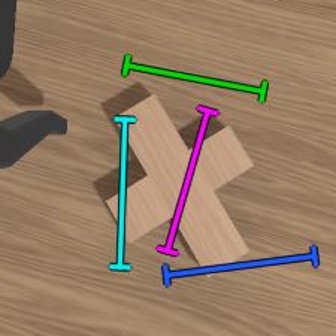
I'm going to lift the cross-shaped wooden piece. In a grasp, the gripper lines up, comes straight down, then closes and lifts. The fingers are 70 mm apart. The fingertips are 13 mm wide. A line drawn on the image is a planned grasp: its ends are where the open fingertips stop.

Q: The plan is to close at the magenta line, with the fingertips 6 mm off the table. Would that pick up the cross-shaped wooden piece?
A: Yes
